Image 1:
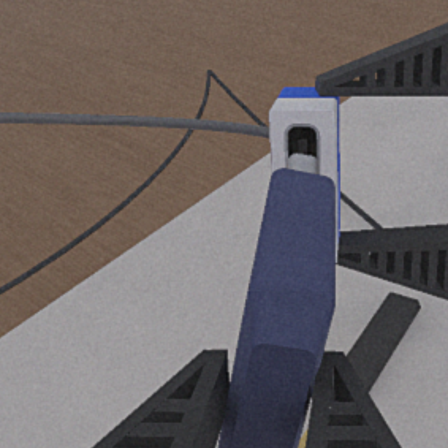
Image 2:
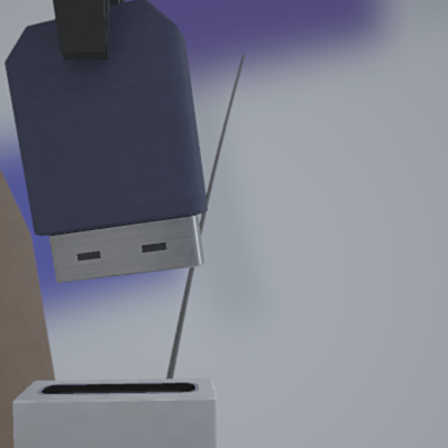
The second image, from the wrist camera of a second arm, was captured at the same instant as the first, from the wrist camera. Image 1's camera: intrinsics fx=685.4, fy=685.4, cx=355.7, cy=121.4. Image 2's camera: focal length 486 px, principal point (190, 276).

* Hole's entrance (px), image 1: (303, 190)
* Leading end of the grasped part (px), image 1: (290, 222)
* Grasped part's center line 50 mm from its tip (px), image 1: (269, 410)
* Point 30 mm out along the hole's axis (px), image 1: (288, 244)
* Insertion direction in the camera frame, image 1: [0.03, -0.27, 0.96]
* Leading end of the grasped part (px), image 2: (129, 273)
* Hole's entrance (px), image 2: (119, 388)
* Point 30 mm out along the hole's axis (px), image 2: (117, 249)
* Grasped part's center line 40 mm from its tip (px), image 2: (99, 80)
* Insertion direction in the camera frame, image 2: [0.01, 1.00, 0.05]
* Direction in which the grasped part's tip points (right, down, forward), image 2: [0.14, 0.98, 0.11]
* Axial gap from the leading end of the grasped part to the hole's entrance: 25 mm
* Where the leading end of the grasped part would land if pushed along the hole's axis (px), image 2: (131, 388)
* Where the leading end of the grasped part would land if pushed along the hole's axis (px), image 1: (302, 181)
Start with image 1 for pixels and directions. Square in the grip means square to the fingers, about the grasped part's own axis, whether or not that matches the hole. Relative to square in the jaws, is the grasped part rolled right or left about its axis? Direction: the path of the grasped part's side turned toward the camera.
Right
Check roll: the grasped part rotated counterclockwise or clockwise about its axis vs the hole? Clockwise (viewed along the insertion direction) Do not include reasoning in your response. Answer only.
Clockwise
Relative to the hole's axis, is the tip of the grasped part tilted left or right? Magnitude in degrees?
Left, 5°
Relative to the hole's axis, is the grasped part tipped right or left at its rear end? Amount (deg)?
Right, 5°
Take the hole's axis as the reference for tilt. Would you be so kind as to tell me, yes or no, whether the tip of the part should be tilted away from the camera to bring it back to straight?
Yes
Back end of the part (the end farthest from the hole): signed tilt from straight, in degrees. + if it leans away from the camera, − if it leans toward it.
6°
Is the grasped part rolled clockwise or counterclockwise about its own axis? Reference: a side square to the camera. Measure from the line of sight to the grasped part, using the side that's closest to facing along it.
Clockwise
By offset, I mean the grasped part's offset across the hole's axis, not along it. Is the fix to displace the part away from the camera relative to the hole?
Yes
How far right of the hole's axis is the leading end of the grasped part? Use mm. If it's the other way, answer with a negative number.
-1
